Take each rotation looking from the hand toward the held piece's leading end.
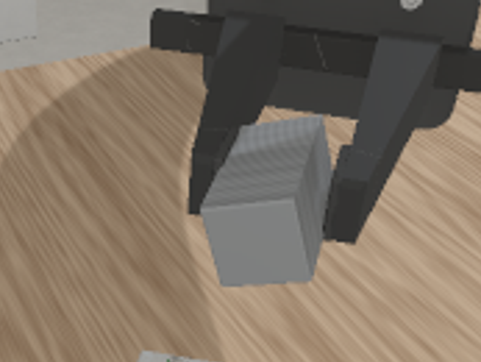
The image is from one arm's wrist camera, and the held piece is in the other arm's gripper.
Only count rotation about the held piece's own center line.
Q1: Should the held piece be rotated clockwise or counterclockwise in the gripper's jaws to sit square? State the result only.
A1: counterclockwise
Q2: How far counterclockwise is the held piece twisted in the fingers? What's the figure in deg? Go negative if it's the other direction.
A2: -18
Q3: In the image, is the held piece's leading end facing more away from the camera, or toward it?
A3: toward
